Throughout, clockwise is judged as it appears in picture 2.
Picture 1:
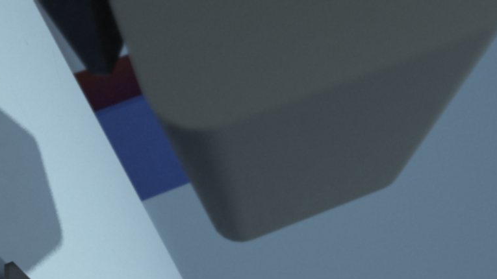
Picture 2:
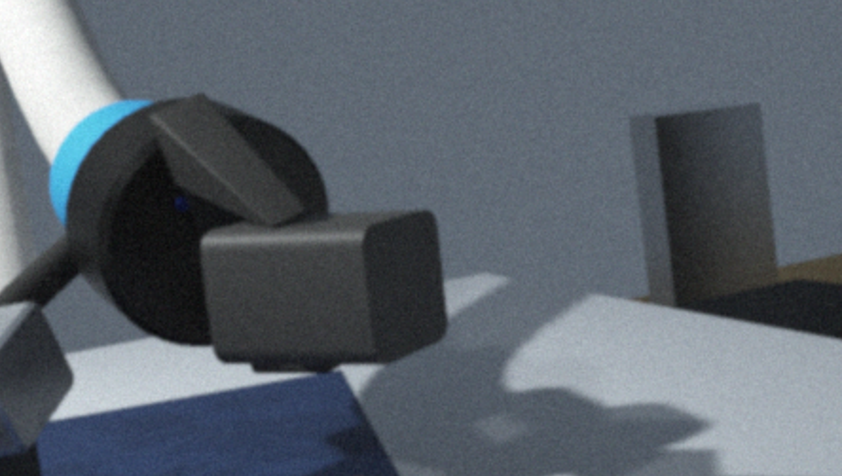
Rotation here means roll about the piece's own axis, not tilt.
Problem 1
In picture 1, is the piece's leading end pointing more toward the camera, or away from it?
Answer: Away
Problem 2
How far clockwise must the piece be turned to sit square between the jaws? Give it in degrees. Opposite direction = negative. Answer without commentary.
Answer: -22
